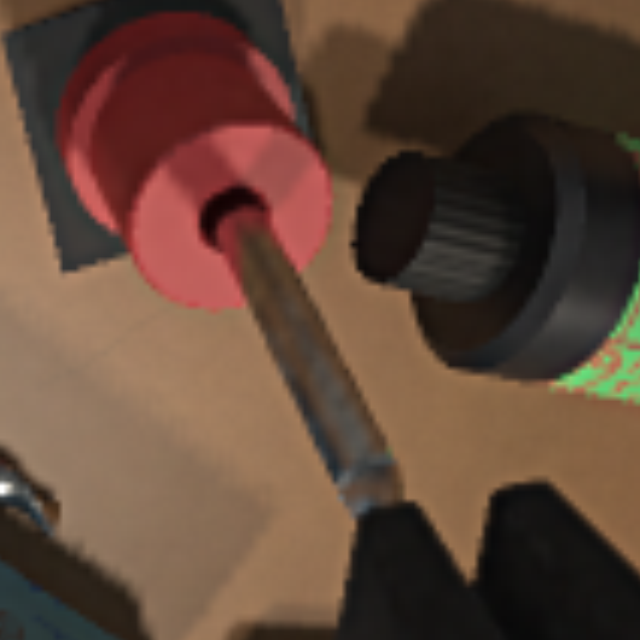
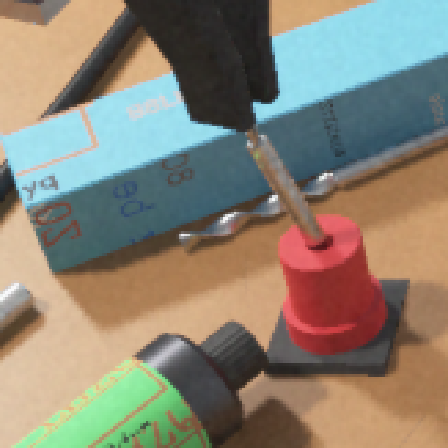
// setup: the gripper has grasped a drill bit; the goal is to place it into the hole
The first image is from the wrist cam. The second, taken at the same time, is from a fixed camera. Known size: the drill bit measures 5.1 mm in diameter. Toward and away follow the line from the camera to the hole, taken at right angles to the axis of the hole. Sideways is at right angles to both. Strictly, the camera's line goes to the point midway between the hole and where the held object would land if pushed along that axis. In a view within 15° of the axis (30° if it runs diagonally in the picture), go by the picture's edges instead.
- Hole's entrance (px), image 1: x=233, y=218
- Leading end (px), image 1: x=240, y=225
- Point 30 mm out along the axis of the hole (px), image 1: x=337, y=377
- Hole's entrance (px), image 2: x=319, y=241
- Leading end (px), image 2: x=317, y=240
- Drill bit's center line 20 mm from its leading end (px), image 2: x=280, y=180
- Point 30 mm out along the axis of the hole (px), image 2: x=298, y=146
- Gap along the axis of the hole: 0.7 mm
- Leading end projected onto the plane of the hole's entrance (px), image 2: x=317, y=242
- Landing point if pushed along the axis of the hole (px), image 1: x=238, y=222
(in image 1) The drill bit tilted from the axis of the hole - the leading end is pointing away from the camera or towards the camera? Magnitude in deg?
15 degrees towards
